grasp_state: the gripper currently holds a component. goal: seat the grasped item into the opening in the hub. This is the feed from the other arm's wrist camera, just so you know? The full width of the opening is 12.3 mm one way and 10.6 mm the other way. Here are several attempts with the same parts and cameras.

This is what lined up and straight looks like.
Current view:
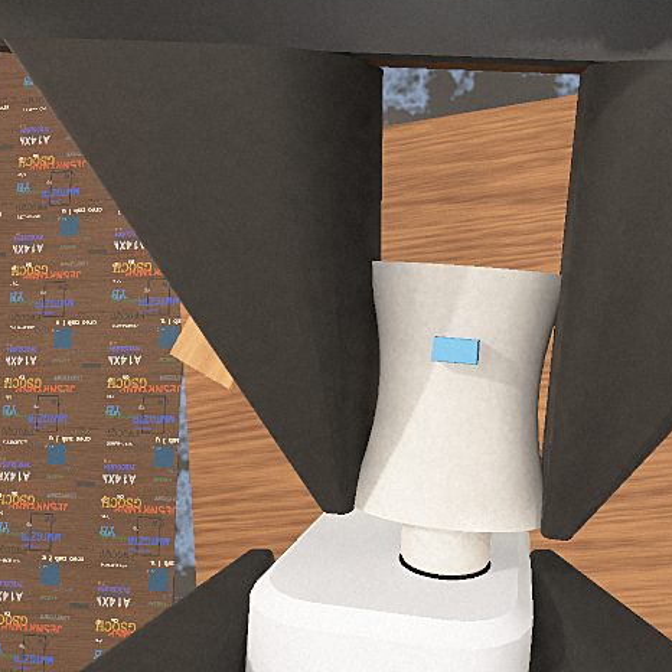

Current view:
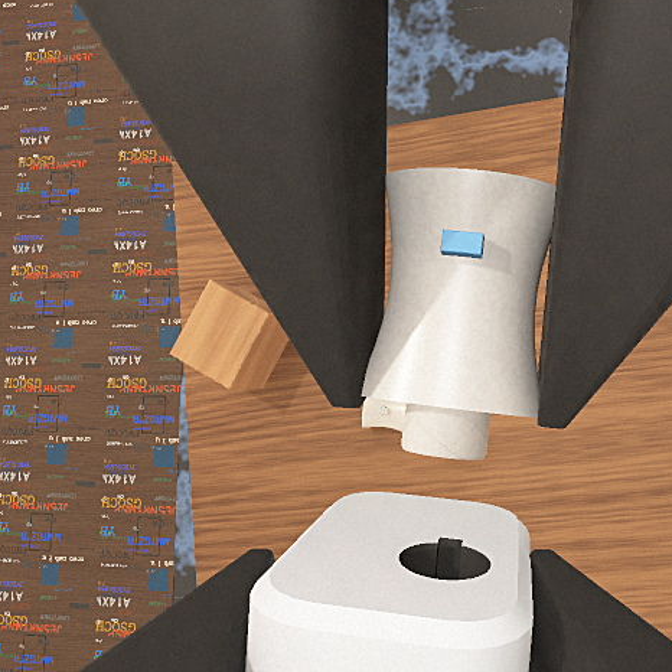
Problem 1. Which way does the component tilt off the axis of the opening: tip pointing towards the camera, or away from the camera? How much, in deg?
7.2 degrees towards
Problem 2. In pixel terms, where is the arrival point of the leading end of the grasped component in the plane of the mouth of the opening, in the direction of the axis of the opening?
[435, 545]

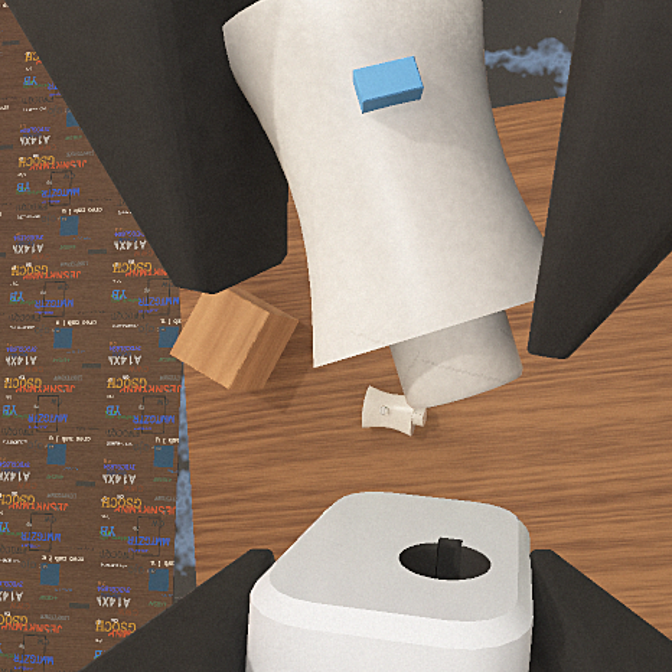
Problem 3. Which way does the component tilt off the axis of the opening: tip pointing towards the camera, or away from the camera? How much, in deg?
0.6 degrees towards
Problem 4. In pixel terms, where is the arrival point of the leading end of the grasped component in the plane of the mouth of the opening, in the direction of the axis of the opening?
[446, 644]

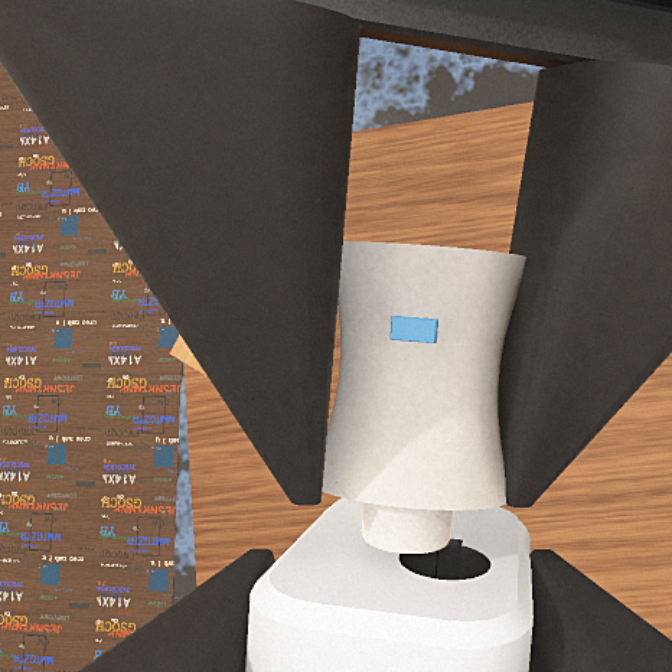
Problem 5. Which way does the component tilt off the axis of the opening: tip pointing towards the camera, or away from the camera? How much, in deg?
0.0 degrees
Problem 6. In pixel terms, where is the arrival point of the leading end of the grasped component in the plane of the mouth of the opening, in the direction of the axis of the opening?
[404, 555]

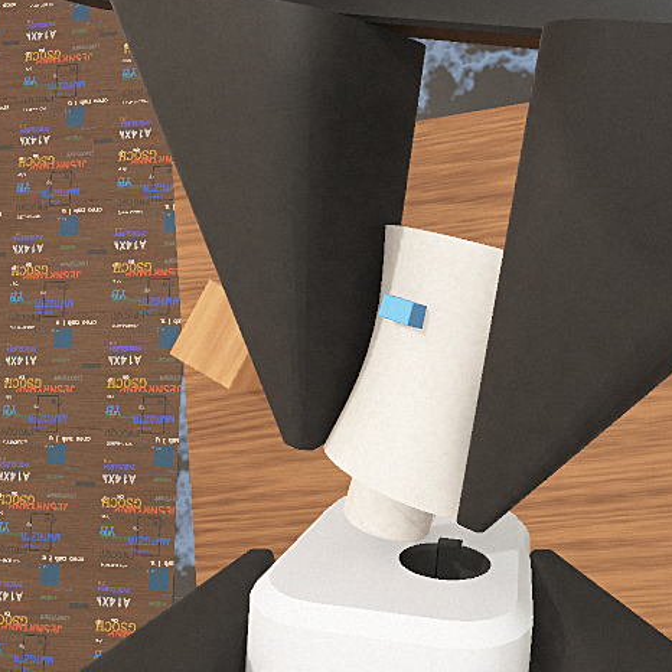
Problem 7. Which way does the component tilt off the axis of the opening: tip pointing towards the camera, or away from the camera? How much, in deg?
1.6 degrees away
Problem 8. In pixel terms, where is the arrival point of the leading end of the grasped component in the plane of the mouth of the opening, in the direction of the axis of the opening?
[383, 553]

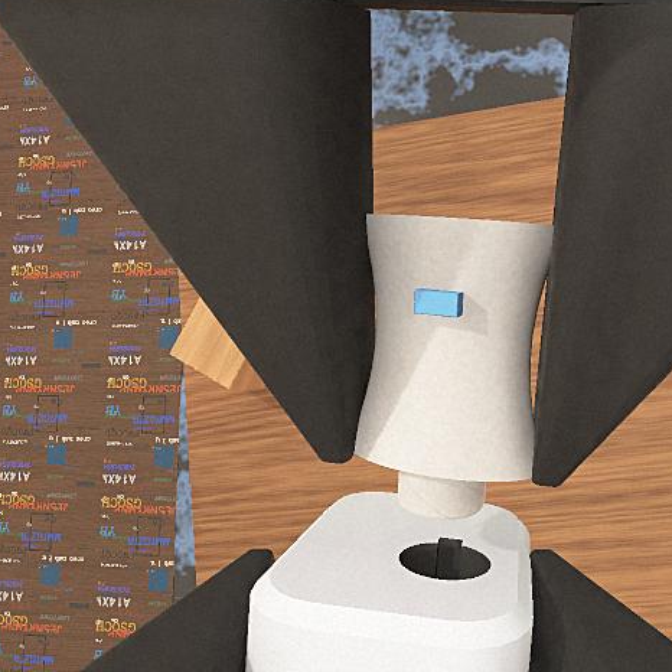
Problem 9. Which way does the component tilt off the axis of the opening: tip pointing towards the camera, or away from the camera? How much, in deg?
5.8 degrees away
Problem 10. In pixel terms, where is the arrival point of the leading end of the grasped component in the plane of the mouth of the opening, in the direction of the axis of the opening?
[437, 550]

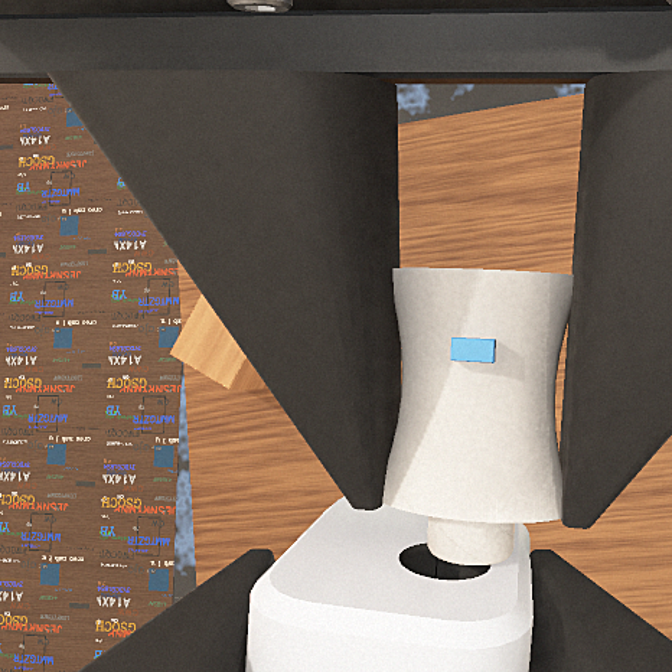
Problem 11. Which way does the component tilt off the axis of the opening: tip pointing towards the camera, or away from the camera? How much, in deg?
0.4 degrees towards
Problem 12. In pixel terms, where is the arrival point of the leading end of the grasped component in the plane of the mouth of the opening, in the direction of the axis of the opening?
[469, 551]

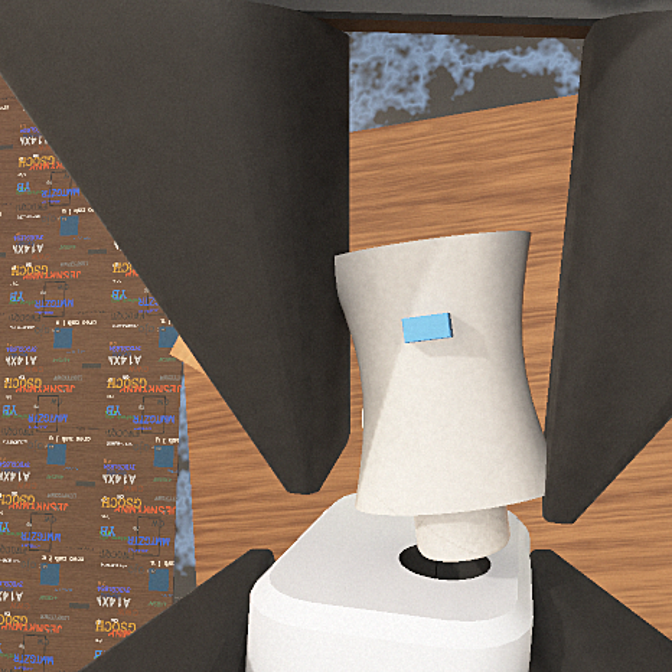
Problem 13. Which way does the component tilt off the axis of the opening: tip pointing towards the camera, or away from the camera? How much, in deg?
1.1 degrees towards
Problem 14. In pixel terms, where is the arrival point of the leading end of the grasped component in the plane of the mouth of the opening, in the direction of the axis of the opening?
[462, 570]
